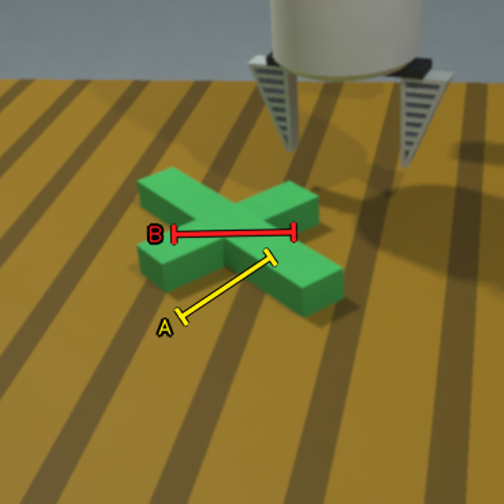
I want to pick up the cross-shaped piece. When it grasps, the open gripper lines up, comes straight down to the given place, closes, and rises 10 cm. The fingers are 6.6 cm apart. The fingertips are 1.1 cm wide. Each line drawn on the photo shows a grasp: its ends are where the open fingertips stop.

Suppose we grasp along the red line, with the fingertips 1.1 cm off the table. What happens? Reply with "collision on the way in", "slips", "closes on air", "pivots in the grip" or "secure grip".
secure grip
